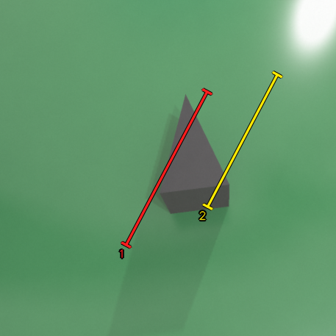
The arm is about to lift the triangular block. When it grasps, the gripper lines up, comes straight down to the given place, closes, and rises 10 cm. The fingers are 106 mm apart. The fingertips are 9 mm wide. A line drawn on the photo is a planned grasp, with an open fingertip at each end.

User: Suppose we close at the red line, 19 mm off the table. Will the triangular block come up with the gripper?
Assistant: Yes
